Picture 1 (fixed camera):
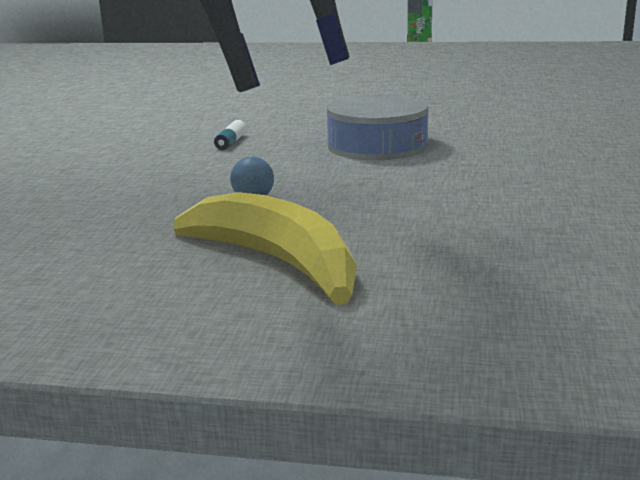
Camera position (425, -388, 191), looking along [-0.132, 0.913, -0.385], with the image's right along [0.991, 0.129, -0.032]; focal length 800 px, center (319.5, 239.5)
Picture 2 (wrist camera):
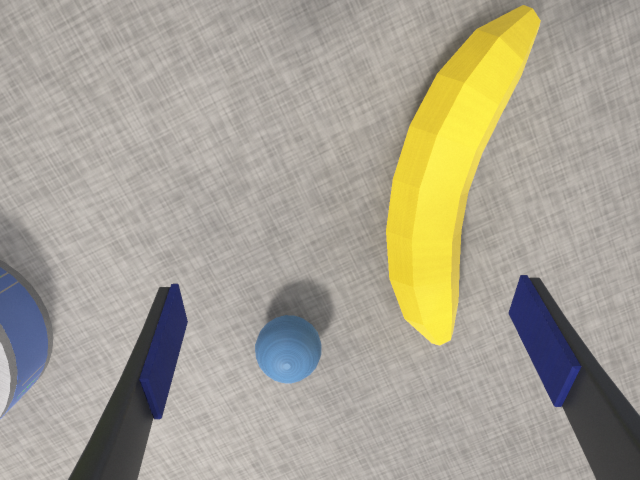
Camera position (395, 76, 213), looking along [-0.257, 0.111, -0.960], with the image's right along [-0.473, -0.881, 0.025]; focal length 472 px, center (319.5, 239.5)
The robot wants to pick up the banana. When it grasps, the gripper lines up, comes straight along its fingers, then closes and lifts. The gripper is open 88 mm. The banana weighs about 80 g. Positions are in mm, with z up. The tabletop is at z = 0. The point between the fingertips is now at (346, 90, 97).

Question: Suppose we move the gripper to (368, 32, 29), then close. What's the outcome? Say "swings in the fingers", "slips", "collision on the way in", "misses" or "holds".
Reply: slips
